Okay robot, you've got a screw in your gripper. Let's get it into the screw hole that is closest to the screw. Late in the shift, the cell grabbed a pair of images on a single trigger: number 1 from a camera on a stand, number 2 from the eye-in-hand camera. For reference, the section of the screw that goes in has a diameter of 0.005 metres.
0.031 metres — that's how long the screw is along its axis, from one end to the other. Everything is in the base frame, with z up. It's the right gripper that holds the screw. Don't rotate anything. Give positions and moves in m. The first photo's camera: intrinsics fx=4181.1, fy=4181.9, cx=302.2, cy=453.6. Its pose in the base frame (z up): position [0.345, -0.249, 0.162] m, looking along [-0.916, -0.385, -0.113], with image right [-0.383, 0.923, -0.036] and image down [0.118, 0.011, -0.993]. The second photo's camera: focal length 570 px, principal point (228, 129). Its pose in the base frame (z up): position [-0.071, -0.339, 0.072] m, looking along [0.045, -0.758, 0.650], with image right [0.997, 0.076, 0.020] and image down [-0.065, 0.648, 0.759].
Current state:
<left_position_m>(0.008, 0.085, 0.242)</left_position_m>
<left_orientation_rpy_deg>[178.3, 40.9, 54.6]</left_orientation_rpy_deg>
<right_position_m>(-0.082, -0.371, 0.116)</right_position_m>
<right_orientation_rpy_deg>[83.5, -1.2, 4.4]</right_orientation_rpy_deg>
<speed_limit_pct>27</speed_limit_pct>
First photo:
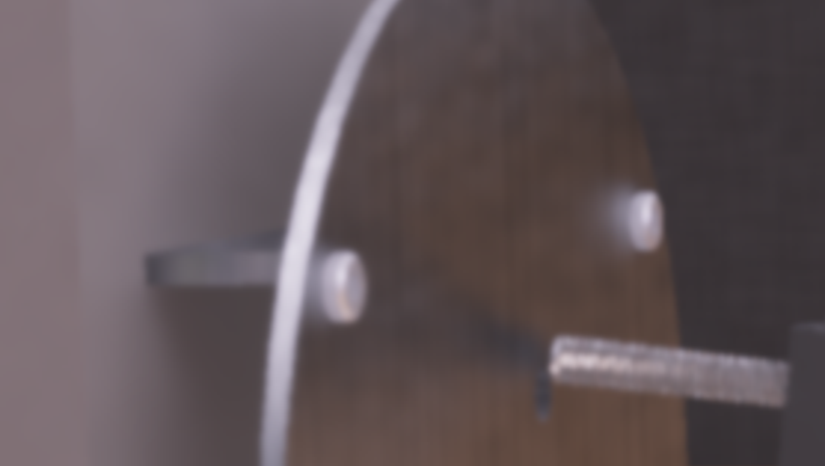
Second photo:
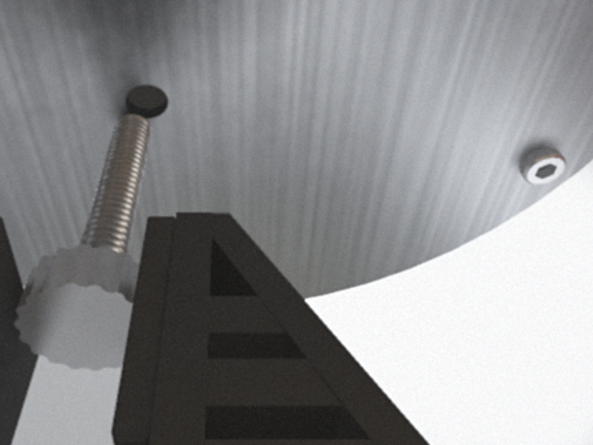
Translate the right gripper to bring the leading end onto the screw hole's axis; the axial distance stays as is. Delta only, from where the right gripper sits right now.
(0.002, 0.000, -0.004)
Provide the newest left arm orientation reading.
[178.3, 40.9, 54.6]
